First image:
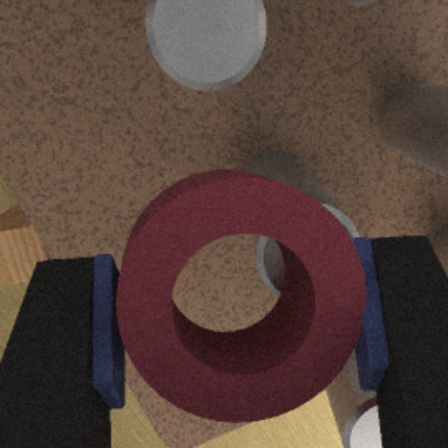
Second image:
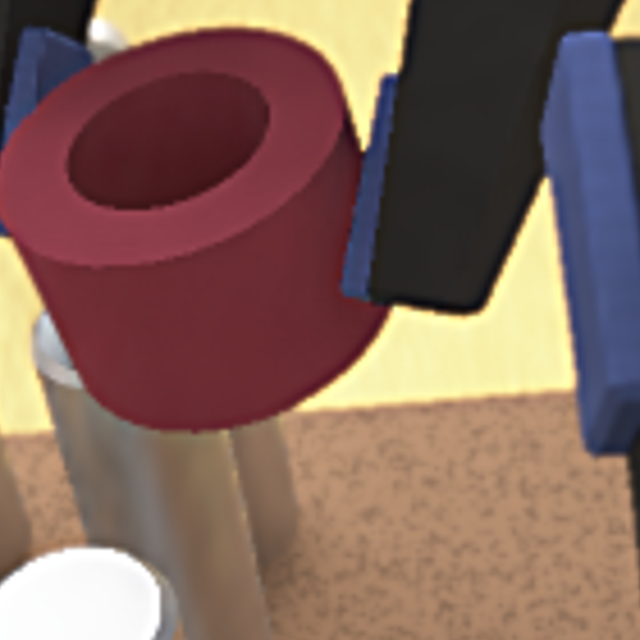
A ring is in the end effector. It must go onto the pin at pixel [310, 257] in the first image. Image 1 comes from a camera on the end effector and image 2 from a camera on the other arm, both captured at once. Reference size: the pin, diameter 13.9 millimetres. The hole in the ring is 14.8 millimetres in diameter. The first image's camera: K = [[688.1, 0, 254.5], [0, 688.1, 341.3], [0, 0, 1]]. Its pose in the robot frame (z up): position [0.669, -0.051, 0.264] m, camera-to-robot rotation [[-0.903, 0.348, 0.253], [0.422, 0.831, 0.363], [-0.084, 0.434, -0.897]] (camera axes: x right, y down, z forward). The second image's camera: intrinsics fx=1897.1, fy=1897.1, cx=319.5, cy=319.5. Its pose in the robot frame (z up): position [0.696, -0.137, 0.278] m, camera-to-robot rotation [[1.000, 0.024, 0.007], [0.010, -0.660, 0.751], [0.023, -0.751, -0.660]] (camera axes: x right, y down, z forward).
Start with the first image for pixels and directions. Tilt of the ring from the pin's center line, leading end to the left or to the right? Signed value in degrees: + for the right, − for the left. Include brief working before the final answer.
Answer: Leading end at (226, 274)
10 mm back along its center line: (236, 291)
If it were straight, that would be at (227, 300)
The difference has a component of 10.7 px to the right
At about 8.96 px/mm, that's 10.7 / 8.96 = 1.2 mm
Its rear end leans asin(1.2 / 10) = 7° that way, so its leading end points to the left
So: -7

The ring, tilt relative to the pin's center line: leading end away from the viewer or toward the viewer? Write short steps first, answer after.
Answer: Leading end at (226, 274)
10 mm back along its center line: (236, 291)
If it were straight, that would be at (227, 300)
The difference has a component of 5.9 px toward the viewer
At about 8.55 px/mm, that's 5.9 / 8.55 = 0.7 mm
Its rear end leans asin(0.7 / 10) = 4° that way, so its leading end points away from the viewer
So: Away

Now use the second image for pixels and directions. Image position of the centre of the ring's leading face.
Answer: (235, 308)

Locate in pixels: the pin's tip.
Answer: (113, 320)

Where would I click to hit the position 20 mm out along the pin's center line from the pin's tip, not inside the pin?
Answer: (59, 111)

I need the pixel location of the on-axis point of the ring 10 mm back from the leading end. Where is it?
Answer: (196, 210)

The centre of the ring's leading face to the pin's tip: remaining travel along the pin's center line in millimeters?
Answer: 3.1 mm

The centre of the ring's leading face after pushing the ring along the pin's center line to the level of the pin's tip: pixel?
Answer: (241, 338)

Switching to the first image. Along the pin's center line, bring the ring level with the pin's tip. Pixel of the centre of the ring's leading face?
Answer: (226, 267)

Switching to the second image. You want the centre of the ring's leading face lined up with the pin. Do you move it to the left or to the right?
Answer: Left

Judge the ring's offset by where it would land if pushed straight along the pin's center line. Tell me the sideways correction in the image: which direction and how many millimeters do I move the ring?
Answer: Left, 9.3 mm

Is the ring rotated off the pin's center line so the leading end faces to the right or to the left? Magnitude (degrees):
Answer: 8 deg right

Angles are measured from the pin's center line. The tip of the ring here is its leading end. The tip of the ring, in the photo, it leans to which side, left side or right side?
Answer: right
